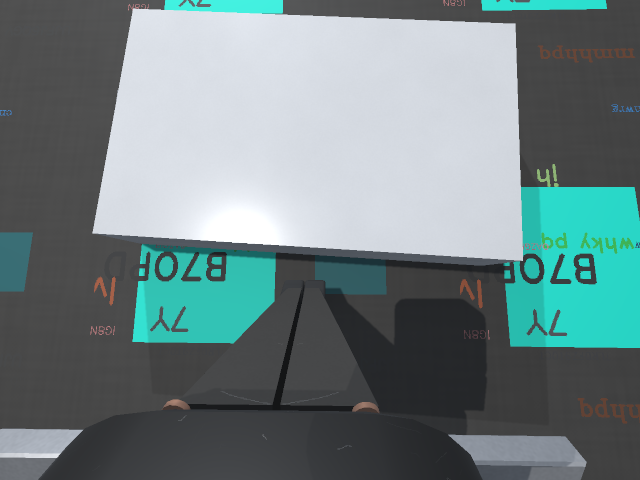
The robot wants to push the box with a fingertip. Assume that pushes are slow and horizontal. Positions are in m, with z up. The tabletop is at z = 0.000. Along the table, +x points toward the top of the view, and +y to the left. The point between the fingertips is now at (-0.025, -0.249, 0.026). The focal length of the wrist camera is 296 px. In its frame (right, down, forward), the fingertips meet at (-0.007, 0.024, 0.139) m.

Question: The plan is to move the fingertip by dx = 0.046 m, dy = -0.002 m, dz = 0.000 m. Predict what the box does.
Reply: It slides along with almost no turn.

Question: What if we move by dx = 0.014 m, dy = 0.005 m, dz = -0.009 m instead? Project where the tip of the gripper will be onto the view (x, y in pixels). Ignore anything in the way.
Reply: (297, 263)

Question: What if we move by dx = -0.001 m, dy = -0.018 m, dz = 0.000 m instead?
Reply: (343, 293)

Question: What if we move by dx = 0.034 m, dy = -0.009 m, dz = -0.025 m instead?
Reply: (324, 229)

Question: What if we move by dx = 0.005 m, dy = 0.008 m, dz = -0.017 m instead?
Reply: (292, 281)
